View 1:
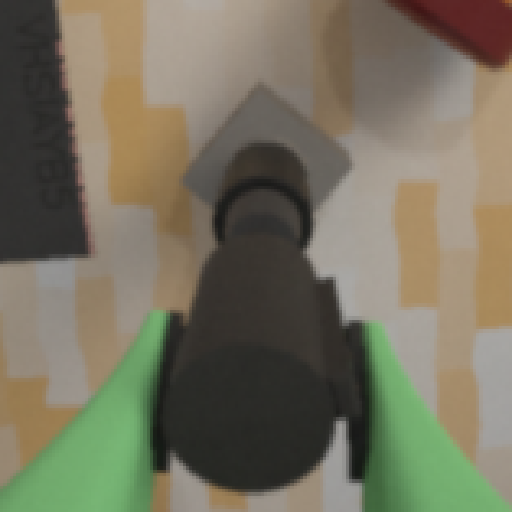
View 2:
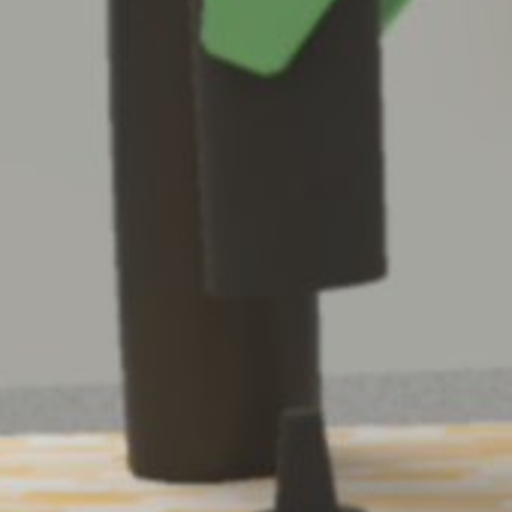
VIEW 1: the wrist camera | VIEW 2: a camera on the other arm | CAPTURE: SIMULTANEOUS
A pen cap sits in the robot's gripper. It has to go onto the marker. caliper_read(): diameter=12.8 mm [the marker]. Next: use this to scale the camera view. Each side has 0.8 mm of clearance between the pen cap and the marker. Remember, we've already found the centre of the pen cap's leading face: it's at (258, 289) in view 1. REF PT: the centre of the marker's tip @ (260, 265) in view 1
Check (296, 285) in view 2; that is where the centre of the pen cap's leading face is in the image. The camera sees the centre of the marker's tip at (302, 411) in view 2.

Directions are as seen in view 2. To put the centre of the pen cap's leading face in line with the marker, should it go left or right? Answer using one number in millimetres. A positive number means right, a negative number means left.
0.0

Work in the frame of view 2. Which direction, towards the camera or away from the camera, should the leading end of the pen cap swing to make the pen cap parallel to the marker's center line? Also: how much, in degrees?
0°
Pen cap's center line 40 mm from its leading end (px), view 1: (250, 406)
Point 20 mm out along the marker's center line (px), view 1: (257, 307)
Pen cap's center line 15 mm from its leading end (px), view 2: (289, 118)
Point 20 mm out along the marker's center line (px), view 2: (292, 196)
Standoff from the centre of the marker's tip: 11.9 mm
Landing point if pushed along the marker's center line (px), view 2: (302, 411)
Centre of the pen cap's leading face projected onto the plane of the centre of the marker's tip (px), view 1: (260, 265)

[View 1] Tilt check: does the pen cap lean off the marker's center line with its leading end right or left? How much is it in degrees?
0°
